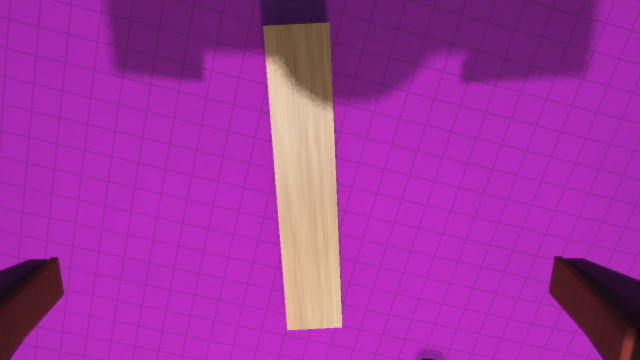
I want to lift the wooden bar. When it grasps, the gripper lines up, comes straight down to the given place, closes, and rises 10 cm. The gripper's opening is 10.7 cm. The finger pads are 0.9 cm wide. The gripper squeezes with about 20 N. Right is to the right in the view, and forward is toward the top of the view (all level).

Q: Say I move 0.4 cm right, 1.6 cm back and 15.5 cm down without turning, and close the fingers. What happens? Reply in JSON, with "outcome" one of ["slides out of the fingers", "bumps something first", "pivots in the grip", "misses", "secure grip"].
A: {"outcome": "secure grip"}

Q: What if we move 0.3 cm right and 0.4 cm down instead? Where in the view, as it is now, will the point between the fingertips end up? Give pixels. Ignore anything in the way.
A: (323, 265)

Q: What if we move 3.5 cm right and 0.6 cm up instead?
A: (475, 287)

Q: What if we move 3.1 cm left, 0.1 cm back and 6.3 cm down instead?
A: (218, 189)

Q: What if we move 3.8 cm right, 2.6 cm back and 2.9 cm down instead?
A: (438, 304)

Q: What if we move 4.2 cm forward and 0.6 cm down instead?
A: (307, 79)

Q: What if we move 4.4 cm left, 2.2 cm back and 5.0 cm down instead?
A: (175, 262)

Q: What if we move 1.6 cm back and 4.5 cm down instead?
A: (309, 252)
